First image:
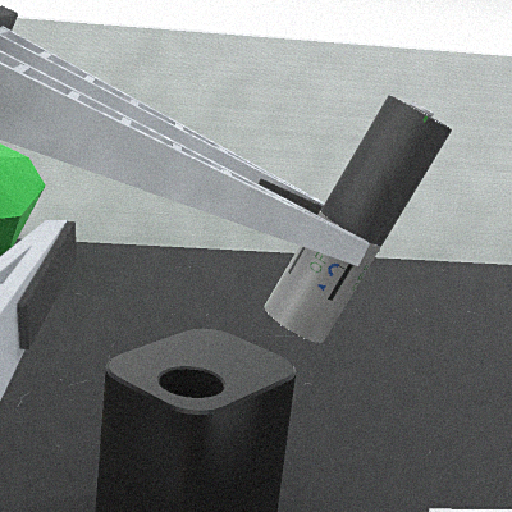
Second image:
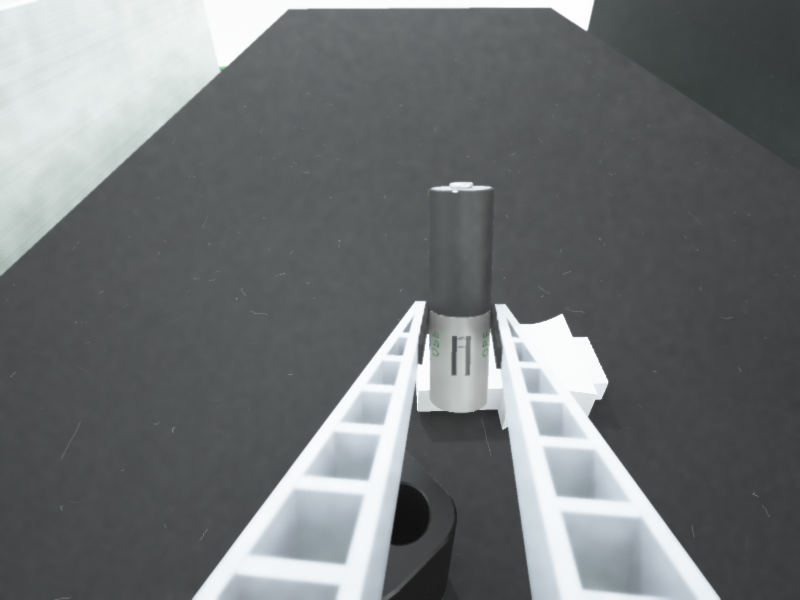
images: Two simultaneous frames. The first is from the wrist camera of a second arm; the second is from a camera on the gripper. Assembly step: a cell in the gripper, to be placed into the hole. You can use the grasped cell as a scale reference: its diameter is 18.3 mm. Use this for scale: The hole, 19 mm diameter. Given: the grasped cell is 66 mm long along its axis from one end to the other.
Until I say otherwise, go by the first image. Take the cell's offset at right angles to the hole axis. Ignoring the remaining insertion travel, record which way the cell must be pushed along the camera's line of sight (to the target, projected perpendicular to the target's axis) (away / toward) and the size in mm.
Away, 13.7 mm
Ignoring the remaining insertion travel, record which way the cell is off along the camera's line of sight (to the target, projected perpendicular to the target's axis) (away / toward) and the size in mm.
Toward, 13.7 mm
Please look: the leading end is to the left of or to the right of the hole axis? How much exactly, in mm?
26.3 mm right
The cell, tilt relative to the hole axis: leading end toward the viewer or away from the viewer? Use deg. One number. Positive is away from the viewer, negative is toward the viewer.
-6
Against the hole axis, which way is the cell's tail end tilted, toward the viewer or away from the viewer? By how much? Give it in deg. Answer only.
6° away
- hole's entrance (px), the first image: (191, 381)
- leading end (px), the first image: (293, 324)
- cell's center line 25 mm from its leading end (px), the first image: (340, 245)
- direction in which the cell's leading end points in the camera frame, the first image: [-0.47, 0.86, 0.20]
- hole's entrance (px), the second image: (399, 512)
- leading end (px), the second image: (458, 398)
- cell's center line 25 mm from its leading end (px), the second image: (459, 323)
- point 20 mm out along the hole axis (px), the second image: (399, 480)
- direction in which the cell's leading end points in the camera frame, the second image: [0.02, 0.96, 0.28]
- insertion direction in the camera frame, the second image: [0.00, 0.77, 0.64]
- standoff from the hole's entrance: 27.4 mm
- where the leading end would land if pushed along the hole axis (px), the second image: (452, 446)
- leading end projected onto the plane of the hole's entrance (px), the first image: (281, 416)
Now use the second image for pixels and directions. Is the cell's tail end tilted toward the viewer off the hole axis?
no
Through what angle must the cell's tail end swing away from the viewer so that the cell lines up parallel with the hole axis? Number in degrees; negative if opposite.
-23
